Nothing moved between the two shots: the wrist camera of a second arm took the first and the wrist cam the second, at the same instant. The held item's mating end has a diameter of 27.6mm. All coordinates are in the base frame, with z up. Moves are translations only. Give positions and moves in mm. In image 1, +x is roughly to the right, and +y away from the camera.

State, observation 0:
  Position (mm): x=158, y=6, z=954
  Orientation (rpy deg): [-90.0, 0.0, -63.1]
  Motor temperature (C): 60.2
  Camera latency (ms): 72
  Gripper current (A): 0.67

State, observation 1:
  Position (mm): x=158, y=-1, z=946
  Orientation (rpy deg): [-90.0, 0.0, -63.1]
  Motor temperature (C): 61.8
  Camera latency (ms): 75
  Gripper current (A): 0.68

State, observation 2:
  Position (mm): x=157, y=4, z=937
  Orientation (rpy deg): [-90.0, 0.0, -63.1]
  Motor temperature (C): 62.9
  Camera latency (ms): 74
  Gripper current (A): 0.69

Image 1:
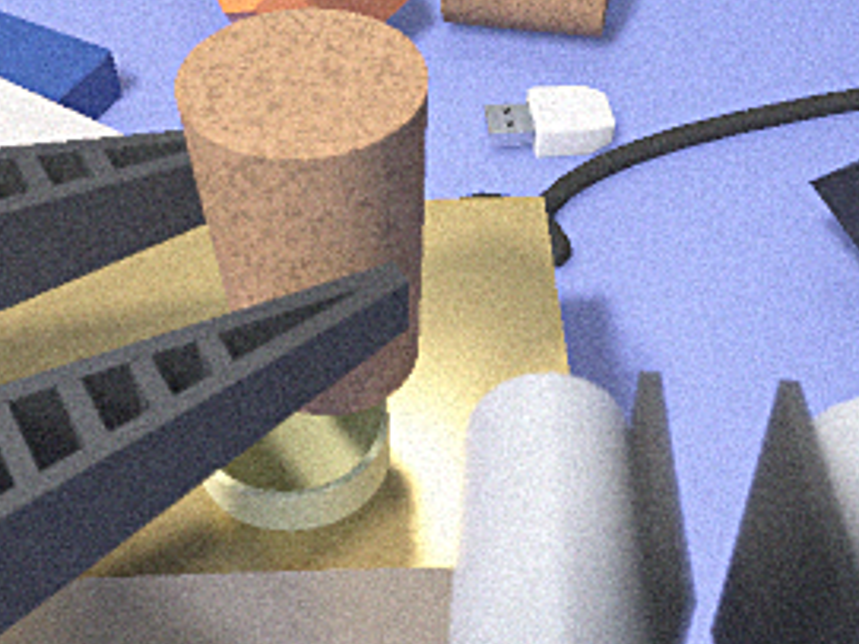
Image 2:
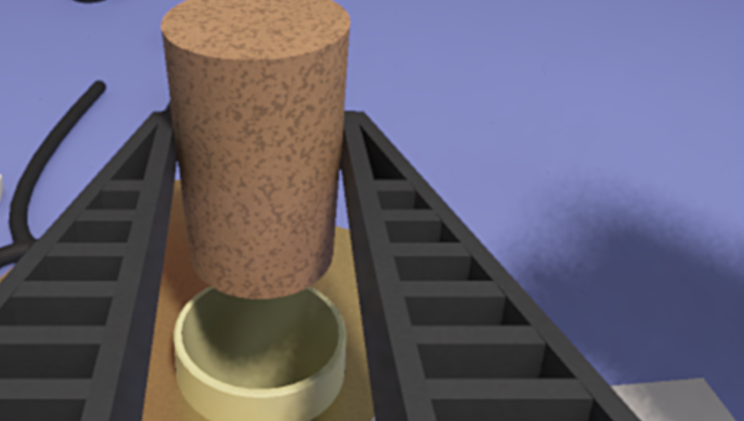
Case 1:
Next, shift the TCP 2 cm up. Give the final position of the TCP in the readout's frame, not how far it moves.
x=157, y=4, z=957

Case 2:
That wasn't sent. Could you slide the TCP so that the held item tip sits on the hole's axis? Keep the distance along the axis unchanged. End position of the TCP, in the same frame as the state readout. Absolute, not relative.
x=150, y=1, z=937

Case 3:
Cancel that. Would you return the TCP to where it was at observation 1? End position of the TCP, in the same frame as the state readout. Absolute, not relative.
x=158, y=-1, z=946
